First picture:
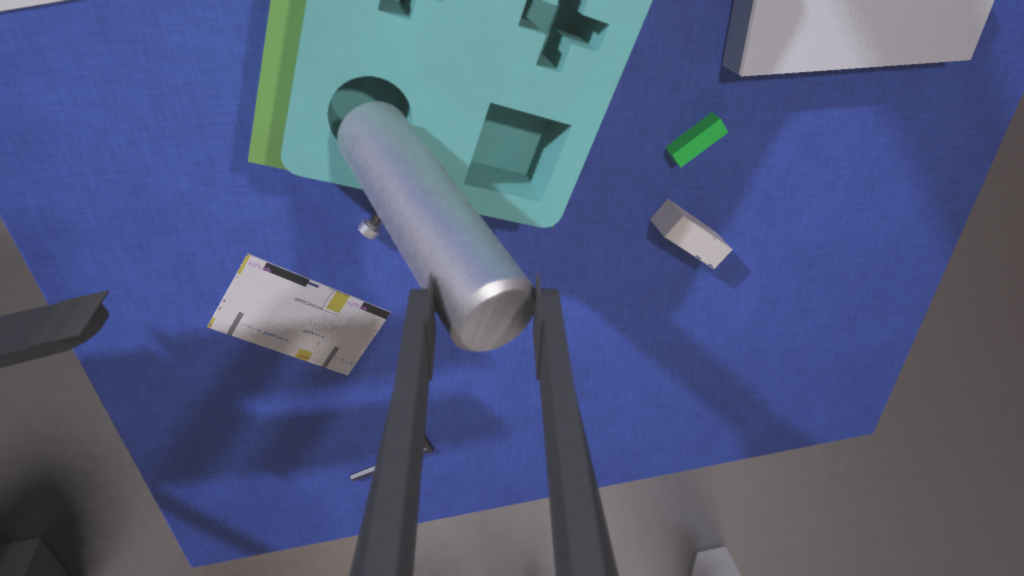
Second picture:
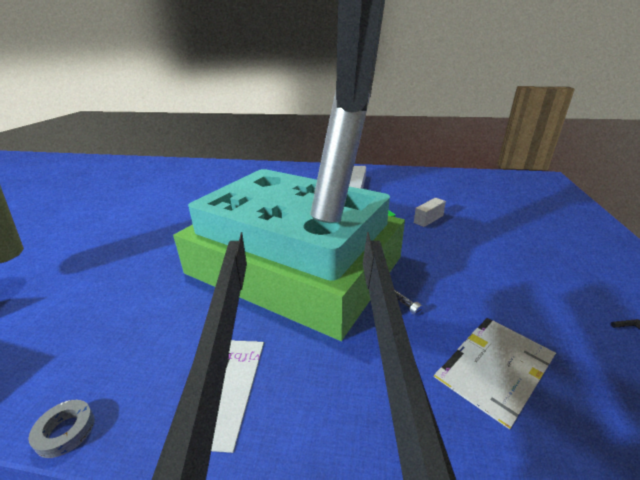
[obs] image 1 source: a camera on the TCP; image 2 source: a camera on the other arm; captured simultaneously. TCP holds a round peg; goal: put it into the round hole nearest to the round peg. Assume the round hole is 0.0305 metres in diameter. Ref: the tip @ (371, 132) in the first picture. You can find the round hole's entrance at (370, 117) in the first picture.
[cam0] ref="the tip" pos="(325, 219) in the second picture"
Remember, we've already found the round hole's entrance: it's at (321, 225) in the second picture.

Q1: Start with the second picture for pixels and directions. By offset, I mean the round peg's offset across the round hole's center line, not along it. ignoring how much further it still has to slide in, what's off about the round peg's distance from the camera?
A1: it's too close

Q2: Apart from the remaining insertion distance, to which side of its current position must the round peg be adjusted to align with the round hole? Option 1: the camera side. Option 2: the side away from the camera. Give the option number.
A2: 2

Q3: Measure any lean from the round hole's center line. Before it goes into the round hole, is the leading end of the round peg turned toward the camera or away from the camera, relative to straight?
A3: toward

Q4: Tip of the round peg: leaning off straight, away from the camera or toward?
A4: Toward

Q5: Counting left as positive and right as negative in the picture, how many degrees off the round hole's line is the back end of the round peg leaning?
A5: -13.0°

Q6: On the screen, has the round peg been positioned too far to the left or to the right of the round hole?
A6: It has been positioned too far to the right.

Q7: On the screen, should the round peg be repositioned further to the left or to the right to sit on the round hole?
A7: It should be repositioned further to the left.
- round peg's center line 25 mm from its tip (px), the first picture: (395, 168)
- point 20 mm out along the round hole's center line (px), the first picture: (372, 138)
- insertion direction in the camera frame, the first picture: [-0.21, -0.56, 0.80]
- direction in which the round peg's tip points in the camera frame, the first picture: [-0.47, -0.64, 0.61]
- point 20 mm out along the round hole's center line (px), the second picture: (321, 204)
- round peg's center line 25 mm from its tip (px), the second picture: (331, 189)
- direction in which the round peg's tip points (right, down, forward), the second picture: [-0.21, 0.93, 0.29]
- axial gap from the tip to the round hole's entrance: 6 mm
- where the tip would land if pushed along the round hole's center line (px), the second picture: (325, 226)
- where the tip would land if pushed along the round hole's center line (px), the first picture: (370, 126)

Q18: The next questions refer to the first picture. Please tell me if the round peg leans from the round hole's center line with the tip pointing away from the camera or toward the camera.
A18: toward

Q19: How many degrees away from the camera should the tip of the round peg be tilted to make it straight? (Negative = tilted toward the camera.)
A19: 10.0°
